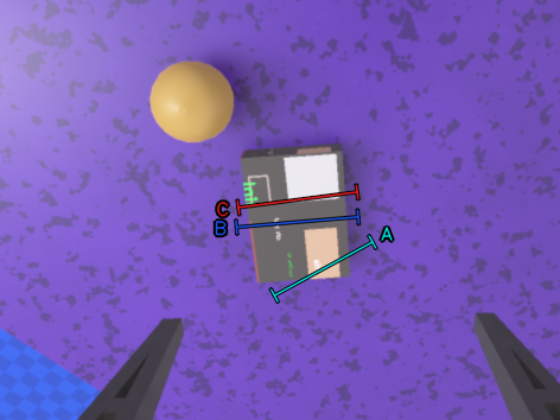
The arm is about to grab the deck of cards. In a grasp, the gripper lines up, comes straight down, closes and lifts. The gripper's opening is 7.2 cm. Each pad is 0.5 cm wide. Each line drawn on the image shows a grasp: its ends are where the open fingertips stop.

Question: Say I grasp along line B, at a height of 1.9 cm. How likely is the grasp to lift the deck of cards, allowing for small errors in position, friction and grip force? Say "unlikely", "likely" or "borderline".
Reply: unlikely
